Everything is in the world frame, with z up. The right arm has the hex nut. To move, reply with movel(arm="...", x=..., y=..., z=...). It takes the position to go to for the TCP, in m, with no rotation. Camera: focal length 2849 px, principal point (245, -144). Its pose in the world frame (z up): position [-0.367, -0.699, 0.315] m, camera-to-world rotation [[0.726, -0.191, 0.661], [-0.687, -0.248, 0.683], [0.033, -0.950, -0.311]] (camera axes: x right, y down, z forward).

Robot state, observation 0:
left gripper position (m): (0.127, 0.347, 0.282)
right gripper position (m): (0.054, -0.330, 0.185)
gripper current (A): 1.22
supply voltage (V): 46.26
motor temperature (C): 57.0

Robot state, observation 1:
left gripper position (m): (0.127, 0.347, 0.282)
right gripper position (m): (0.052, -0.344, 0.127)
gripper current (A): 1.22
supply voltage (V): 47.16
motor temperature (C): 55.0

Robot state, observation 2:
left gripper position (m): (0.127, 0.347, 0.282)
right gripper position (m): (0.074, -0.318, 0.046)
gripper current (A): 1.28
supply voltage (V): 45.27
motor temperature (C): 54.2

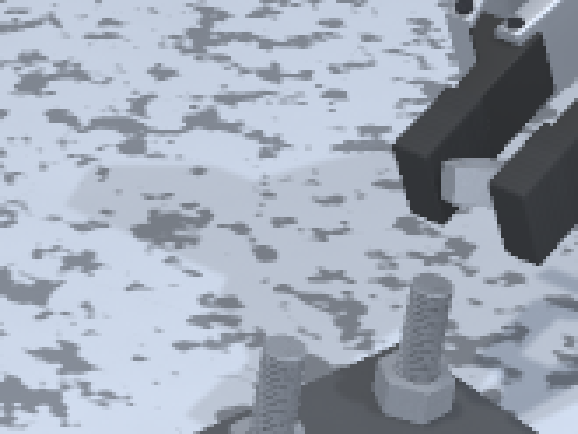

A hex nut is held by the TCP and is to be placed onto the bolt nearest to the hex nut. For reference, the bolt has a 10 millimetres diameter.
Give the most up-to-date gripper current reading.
1.28 A

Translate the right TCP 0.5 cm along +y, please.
movel(arm="right", x=0.074, y=-0.313, z=0.046)
